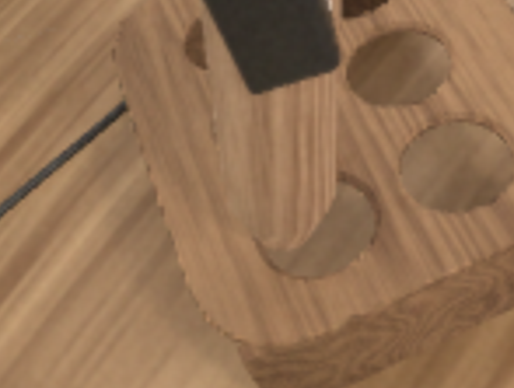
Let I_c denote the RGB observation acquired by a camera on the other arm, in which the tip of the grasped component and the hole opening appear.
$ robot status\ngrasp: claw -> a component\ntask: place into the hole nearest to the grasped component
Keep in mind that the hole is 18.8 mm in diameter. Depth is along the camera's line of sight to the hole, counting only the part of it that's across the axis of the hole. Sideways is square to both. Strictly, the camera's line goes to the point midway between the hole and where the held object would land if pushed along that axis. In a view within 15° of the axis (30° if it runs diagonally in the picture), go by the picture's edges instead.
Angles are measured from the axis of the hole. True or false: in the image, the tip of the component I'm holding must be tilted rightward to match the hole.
True

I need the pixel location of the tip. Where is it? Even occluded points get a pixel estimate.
(283, 224)

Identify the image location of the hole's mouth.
(316, 223)

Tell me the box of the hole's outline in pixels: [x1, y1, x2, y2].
[260, 175, 374, 273]

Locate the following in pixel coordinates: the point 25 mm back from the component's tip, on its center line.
(276, 124)

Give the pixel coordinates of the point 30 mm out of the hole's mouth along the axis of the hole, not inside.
(271, 105)

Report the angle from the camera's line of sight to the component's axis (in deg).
34°

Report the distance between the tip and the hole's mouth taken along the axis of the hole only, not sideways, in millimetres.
1 mm

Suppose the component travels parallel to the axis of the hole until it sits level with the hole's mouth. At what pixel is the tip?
(284, 228)
